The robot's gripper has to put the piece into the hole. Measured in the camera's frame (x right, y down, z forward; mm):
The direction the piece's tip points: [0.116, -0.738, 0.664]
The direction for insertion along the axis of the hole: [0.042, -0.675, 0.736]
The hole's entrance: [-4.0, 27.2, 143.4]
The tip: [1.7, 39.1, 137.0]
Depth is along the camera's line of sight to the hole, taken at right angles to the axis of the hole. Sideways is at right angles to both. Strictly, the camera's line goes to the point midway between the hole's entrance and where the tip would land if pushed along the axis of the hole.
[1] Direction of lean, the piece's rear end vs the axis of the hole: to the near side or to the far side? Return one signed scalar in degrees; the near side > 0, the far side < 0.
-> -5.6
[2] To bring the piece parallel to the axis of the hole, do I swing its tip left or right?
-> Left
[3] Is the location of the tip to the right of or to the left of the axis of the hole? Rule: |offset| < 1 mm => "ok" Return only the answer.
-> Right
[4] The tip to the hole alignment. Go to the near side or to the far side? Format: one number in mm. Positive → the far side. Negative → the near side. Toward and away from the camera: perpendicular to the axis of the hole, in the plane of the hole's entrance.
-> -4.2
